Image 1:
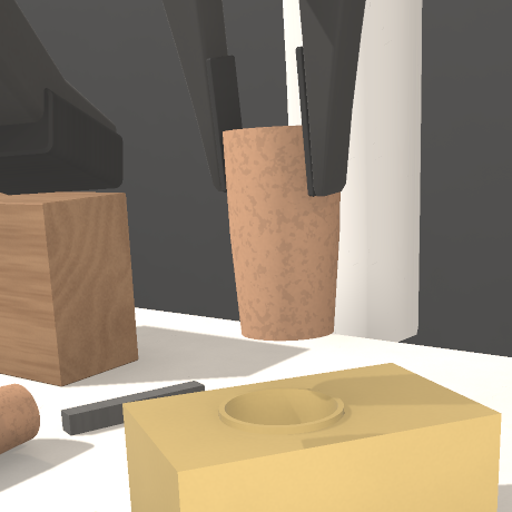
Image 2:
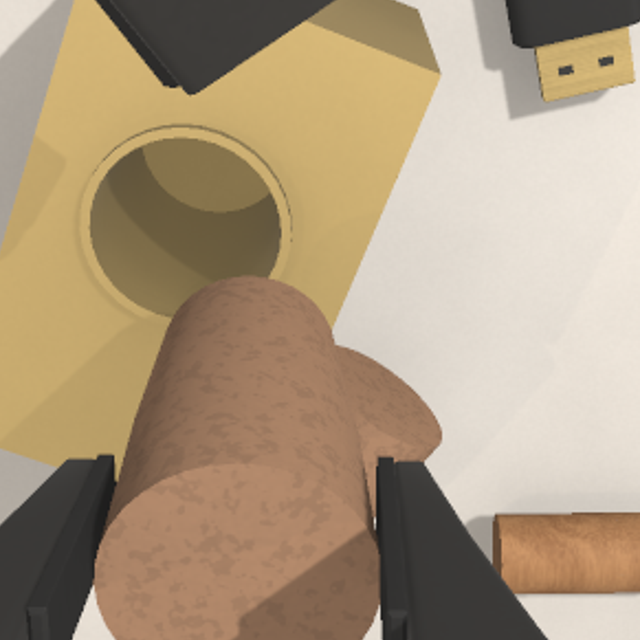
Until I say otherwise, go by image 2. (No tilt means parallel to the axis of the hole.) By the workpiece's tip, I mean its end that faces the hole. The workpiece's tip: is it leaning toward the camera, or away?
toward
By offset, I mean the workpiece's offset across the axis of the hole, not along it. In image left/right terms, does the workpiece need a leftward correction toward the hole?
Yes
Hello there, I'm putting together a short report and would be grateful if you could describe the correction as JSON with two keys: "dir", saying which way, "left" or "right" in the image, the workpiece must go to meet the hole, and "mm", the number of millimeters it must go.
{"dir": "left", "mm": 11}
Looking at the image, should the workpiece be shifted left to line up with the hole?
Yes
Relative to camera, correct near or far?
Near
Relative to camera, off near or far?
Far
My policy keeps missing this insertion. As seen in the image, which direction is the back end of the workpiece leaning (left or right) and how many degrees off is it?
Right, 3 degrees
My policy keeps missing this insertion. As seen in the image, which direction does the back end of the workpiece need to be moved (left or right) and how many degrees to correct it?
Left, 3 degrees
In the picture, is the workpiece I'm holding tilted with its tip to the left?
Yes
